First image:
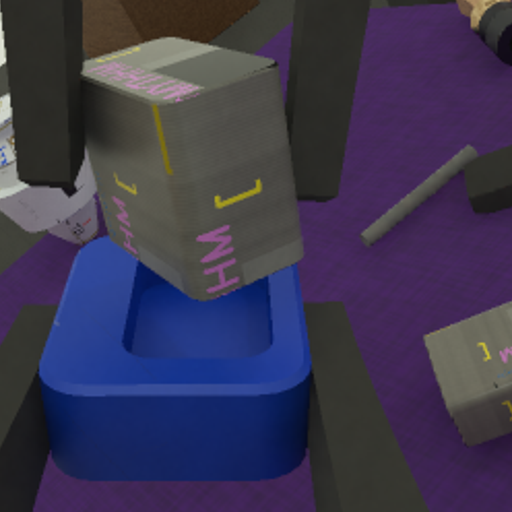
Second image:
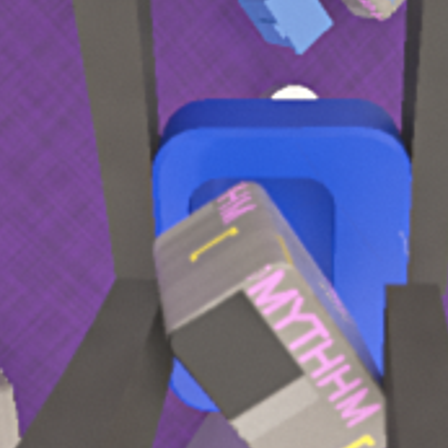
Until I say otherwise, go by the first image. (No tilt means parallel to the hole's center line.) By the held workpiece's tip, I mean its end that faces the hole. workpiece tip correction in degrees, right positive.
-8.8

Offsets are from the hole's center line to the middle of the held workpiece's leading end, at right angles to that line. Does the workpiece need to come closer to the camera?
No.

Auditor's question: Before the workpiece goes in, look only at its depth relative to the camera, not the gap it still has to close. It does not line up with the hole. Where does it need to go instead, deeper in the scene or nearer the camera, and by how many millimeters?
Deeper in the scene, 4.4 mm

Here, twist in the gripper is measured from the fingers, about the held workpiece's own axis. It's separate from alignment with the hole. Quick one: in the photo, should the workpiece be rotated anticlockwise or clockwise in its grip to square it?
It should be rotated clockwise in its grip.

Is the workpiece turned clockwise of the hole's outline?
No.

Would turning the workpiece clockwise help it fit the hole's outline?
Yes.

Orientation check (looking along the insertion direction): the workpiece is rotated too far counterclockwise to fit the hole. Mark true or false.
True
